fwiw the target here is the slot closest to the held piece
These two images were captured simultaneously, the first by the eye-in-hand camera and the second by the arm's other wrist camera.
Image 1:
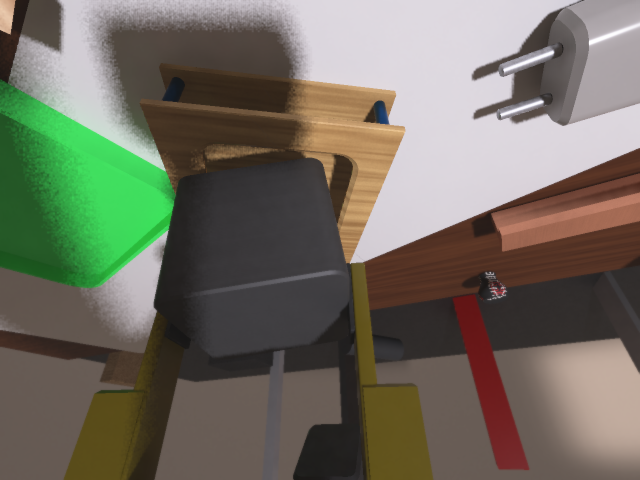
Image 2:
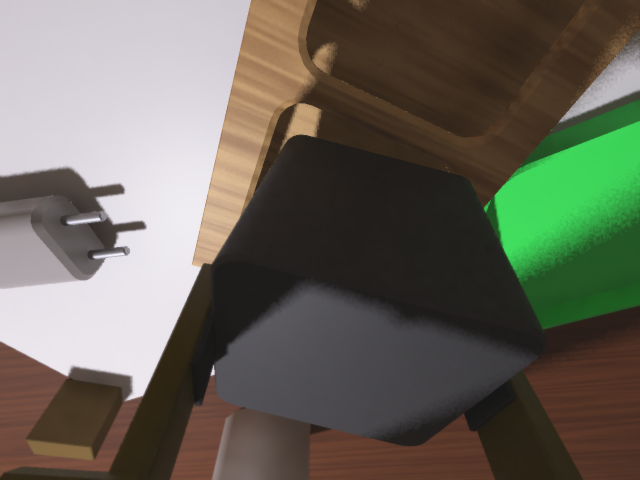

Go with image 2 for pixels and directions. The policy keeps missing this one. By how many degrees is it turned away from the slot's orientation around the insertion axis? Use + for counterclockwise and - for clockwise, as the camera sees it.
11°
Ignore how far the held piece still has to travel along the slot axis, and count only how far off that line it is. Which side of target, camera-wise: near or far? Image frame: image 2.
Far.
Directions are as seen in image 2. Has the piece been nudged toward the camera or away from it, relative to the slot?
Away from it
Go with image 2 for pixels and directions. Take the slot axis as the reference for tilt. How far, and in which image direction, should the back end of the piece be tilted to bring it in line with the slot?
9° to the right
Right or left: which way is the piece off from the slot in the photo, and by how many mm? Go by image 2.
Right, 5.5 mm
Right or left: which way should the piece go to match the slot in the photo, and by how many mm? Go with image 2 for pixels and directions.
Left, 5.5 mm
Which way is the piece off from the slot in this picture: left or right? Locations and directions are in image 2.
right
